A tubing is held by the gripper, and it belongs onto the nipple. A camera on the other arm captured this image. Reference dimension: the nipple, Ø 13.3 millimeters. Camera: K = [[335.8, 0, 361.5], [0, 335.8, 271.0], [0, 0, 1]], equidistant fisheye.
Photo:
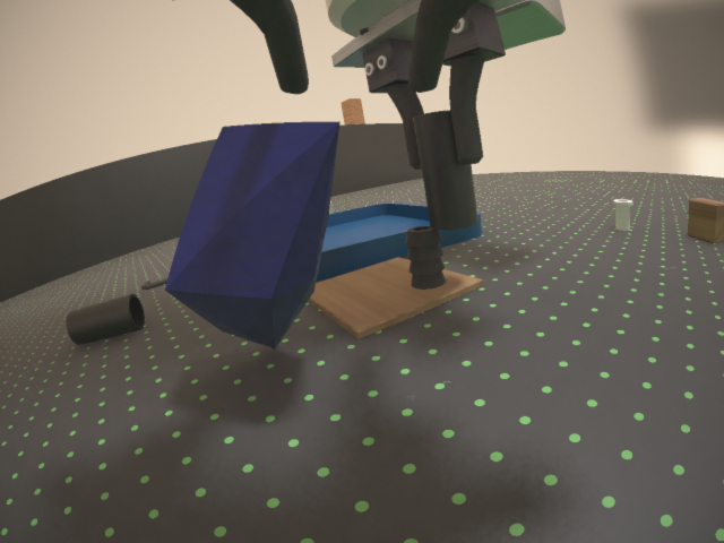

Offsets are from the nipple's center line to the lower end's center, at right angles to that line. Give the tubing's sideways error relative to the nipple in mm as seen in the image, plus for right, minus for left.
+11.4 mm
